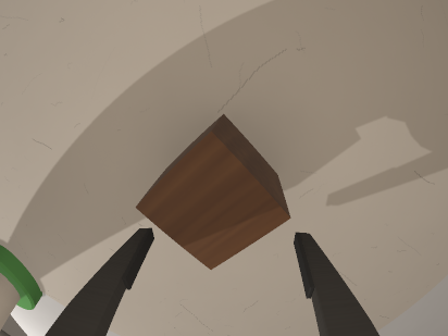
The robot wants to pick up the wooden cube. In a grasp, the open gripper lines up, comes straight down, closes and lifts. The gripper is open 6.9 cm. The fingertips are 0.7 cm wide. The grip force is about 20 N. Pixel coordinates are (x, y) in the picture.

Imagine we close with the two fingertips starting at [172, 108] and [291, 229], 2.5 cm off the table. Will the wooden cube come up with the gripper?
Yes.
